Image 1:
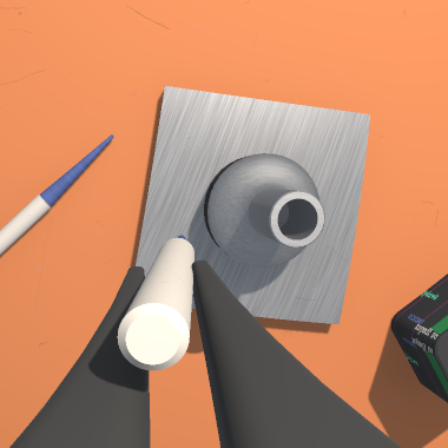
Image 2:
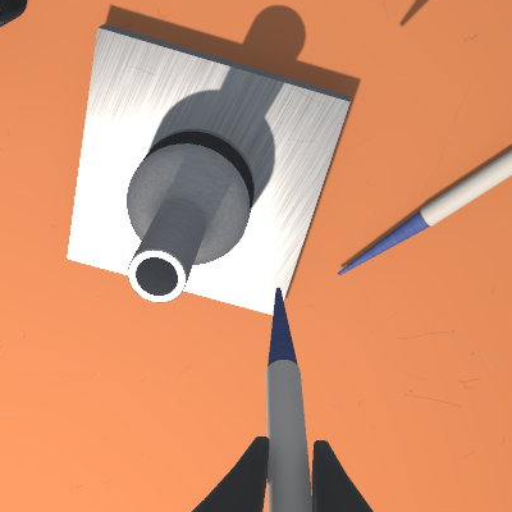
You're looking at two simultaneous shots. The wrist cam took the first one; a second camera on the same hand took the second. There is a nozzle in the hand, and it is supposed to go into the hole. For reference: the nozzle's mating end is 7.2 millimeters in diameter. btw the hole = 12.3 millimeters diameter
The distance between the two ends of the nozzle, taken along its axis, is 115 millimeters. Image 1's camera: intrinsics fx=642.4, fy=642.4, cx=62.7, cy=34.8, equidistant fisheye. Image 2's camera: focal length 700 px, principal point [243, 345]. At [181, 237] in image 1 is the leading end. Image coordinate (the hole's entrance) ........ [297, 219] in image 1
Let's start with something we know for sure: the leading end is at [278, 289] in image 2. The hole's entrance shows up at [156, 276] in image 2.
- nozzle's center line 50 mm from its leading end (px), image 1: [175, 260]
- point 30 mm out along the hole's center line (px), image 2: [132, 330]
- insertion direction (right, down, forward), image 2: [0.10, -0.53, 0.84]
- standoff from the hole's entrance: 5.3 mm
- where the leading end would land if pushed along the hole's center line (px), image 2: [279, 280]
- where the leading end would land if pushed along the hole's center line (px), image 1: [180, 235]
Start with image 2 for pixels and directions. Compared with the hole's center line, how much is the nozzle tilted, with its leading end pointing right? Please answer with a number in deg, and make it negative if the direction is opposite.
-4
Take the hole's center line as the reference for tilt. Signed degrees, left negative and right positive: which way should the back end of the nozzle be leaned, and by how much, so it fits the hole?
-4°
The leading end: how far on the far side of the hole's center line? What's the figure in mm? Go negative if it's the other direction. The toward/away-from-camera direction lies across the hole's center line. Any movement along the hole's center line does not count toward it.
-9.5
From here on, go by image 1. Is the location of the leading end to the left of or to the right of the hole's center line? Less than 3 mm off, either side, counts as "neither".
left
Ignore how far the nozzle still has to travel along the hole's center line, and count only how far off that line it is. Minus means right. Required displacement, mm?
-34.7 mm
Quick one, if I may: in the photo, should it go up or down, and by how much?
Up, 3.3 mm
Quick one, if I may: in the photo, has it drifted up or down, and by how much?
Down, 3.3 mm
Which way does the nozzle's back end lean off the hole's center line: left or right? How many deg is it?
left, 5 degrees
